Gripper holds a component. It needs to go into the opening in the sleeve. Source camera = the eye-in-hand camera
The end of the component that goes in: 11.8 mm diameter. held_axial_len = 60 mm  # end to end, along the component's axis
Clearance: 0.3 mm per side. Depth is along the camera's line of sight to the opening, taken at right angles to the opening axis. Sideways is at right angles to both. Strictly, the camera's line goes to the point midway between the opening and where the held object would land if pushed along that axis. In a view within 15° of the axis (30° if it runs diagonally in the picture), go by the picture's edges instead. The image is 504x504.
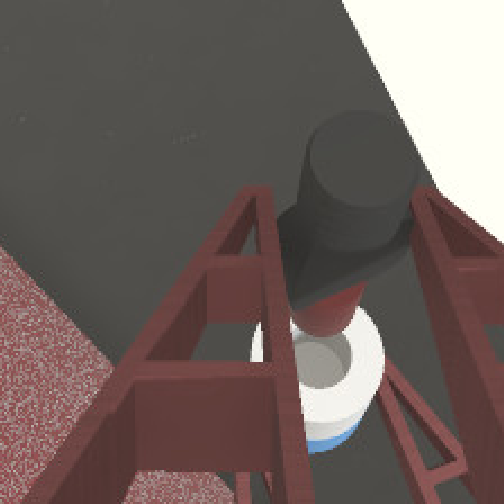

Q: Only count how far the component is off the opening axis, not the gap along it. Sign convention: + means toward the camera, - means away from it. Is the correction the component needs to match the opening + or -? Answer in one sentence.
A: The correction is +.
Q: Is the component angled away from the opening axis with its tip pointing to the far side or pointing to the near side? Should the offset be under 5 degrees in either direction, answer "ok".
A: ok
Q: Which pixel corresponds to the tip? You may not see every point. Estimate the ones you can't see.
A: (320,304)
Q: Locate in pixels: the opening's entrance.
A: (318,354)
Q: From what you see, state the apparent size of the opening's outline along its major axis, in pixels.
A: 70
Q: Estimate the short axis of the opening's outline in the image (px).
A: 66
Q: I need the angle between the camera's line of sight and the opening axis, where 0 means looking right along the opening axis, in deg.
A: 16.3
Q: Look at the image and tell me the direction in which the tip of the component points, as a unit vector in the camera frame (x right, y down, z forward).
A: [0.01, 0.51, 0.86]
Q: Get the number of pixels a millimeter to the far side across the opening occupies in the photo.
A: 5.4
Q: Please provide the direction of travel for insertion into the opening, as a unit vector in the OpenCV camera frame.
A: [0.01, 0.51, 0.86]
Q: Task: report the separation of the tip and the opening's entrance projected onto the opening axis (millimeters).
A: 17.2
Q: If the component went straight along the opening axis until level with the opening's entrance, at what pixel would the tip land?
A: (311,333)
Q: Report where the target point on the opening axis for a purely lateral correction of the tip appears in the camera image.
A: (327,326)
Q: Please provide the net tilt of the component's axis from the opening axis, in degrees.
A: 0.0
